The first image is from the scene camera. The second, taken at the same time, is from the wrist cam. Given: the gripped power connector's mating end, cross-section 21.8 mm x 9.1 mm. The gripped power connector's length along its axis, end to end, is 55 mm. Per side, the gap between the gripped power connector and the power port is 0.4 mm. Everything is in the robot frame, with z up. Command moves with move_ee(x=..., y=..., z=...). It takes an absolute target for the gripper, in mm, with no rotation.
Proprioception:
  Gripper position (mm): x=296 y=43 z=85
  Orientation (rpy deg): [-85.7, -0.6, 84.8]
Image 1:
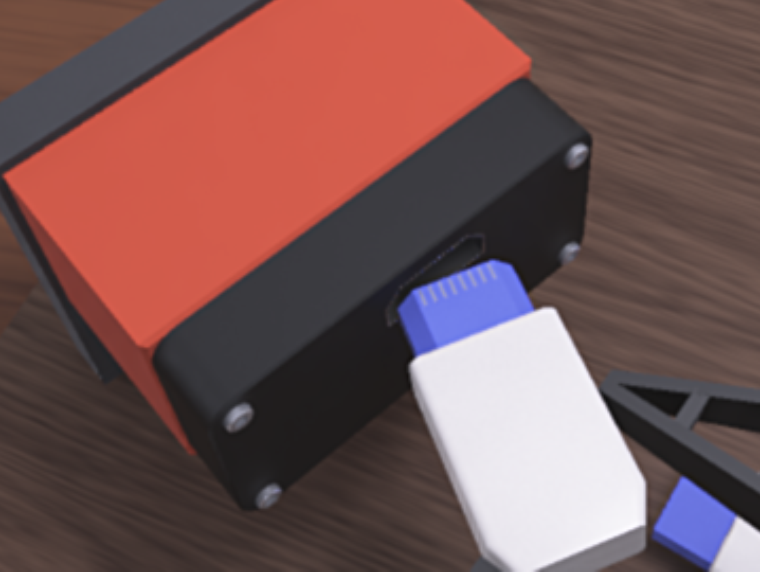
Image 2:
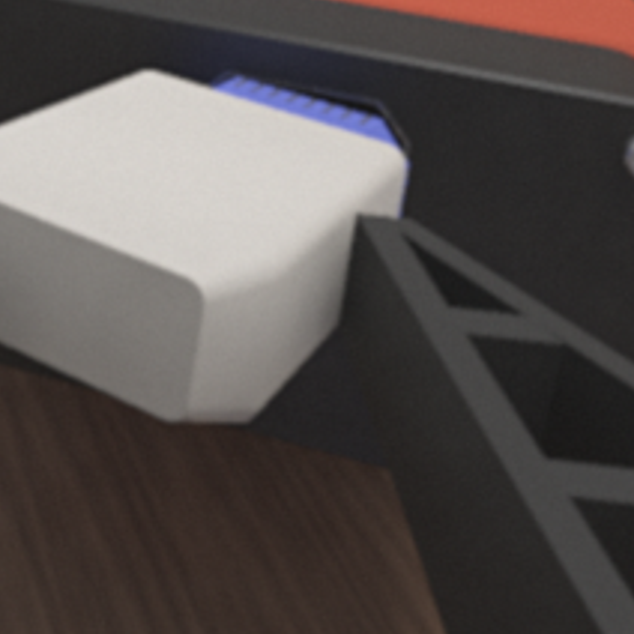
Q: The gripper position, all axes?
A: x=296 y=43 z=85
